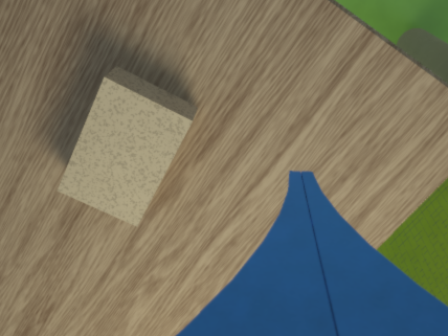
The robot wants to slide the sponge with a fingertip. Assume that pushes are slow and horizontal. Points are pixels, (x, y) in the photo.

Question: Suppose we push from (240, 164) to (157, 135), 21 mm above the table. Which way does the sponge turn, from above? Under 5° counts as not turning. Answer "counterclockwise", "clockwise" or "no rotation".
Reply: counterclockwise

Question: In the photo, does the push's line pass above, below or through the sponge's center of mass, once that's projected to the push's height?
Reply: Above it
